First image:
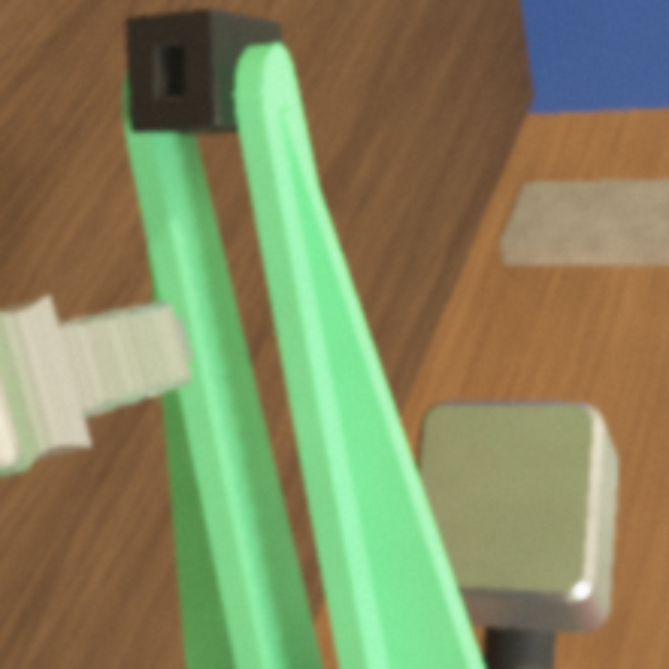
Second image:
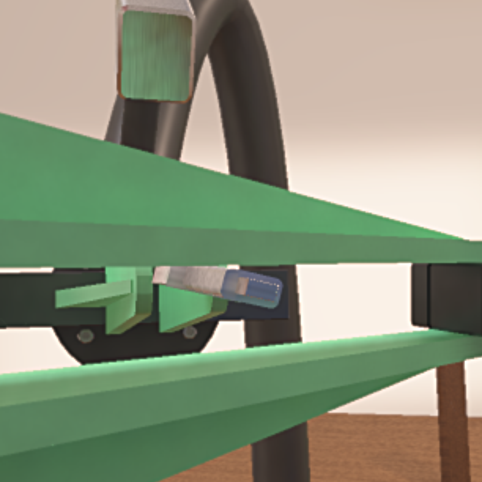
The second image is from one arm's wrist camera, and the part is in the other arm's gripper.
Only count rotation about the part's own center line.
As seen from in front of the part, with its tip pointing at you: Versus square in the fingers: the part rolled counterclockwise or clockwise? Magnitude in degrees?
Clockwise, 14.1°

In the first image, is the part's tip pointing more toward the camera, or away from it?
Away

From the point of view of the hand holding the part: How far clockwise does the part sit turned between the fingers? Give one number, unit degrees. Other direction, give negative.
-14.1

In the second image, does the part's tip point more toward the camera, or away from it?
Toward

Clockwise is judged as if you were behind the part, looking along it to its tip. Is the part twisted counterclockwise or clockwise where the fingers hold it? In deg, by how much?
Counterclockwise, 14.1°
